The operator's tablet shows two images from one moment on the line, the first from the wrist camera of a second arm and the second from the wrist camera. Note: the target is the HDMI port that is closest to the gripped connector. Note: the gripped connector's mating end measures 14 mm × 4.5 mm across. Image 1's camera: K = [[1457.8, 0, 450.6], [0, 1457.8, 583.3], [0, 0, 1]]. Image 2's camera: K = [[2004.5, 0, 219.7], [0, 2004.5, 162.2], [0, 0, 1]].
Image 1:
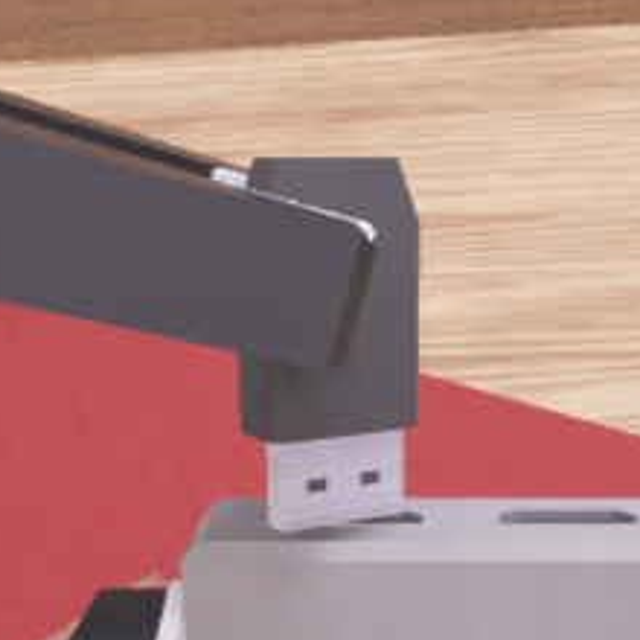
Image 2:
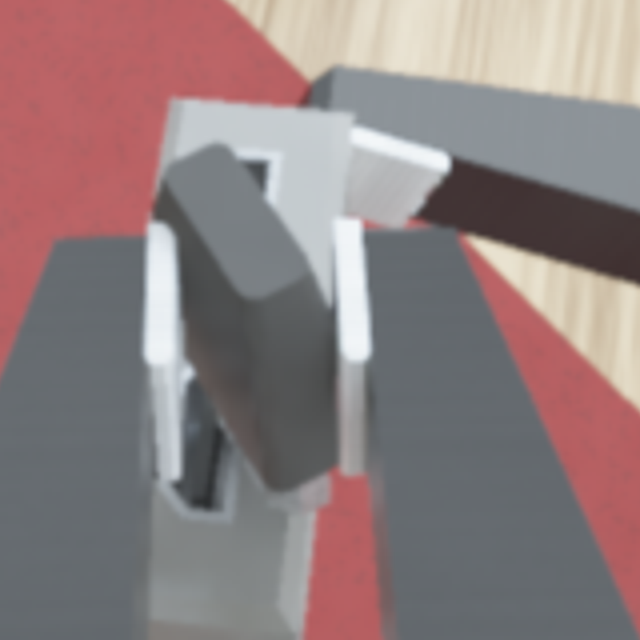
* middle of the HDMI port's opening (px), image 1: (353, 517)
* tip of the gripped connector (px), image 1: (332, 518)
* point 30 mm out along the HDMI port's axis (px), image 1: (346, 223)
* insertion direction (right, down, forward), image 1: [0.00, 0.94, 0.34]
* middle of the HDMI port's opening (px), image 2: (205, 434)
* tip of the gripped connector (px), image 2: (266, 450)
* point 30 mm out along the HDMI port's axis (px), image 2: (190, 246)
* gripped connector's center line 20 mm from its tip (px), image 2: (250, 327)
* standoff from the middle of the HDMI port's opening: 2 mm
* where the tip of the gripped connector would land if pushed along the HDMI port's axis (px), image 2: (267, 459)
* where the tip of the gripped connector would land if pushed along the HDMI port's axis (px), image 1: (332, 533)

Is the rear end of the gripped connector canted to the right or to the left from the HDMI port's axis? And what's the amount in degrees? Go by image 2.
3° left

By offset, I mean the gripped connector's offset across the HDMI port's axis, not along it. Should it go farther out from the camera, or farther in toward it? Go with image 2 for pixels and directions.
Farther out from the camera, 3 mm.

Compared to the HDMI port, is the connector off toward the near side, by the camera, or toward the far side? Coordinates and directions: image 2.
Toward the near side, 3 mm.

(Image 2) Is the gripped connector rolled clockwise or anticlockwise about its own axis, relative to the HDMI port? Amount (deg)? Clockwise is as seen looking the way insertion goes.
36° anticlockwise

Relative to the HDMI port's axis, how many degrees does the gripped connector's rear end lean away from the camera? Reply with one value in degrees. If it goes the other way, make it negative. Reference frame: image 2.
+1

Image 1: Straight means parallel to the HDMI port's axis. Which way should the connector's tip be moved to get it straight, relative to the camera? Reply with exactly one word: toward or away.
away

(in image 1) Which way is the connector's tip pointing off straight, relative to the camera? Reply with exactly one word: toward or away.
toward
